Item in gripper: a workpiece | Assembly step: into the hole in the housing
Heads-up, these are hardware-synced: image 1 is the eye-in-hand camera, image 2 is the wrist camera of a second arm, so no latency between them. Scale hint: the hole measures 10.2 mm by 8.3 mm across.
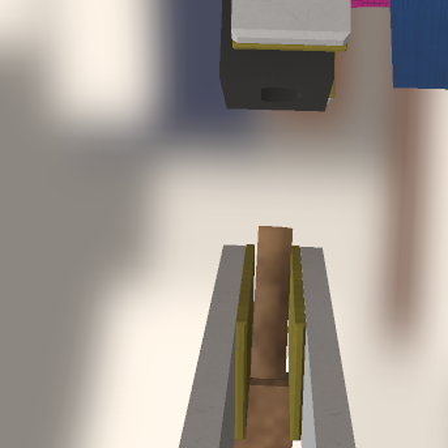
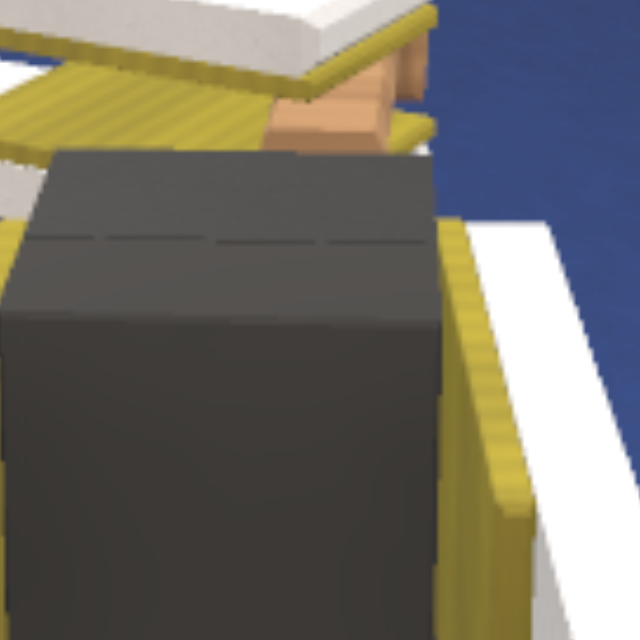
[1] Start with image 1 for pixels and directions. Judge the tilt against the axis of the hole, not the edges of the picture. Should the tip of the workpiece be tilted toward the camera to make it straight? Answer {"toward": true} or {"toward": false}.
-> {"toward": false}
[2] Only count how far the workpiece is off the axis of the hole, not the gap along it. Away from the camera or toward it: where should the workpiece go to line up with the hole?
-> Toward it
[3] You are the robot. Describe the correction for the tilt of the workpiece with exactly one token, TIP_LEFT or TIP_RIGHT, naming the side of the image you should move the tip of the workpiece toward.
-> TIP_LEFT
